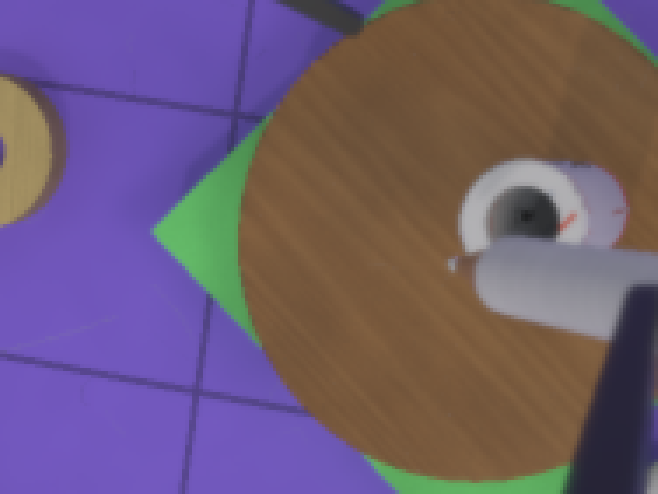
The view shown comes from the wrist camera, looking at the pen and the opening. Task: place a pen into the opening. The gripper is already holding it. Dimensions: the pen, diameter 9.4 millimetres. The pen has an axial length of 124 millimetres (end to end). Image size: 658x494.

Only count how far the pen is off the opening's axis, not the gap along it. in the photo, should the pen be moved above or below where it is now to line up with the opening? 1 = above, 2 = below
1
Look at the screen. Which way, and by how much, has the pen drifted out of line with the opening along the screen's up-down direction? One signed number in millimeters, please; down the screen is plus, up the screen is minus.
+5.1 mm
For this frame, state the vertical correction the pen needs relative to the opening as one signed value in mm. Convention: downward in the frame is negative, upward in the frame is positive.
+5.1 mm
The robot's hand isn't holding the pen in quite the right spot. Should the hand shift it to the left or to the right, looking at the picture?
It should shift it to the right.
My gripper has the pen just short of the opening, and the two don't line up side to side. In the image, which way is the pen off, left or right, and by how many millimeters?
Left, 8.5 mm
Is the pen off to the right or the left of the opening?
It's off to the left.
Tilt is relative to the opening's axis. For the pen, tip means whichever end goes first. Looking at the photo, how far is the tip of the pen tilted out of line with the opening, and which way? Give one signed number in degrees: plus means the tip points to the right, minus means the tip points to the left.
-32°
